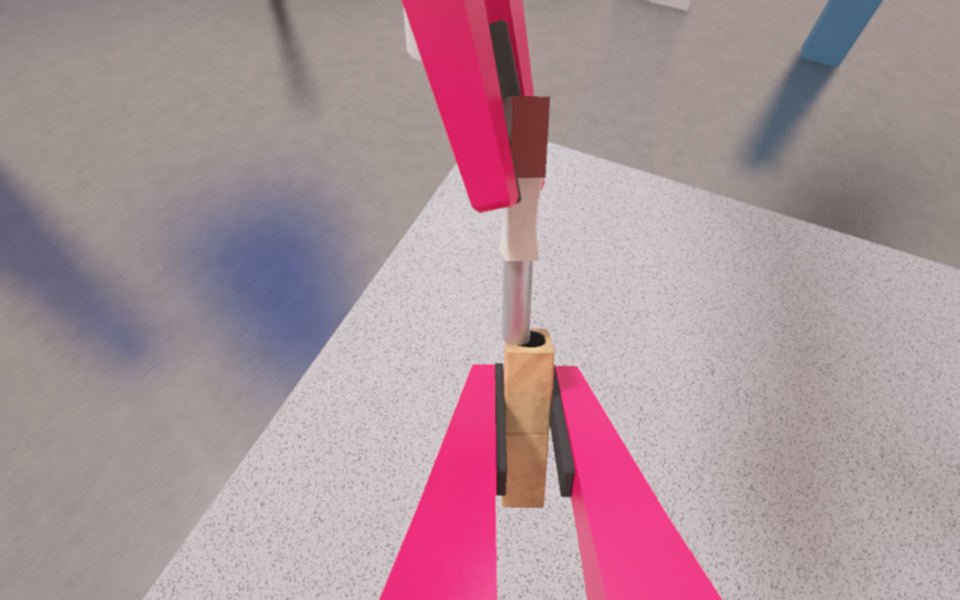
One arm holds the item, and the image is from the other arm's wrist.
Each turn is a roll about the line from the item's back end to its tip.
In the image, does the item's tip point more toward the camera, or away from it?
Away
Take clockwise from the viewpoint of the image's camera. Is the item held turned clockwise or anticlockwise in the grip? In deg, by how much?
25° anticlockwise
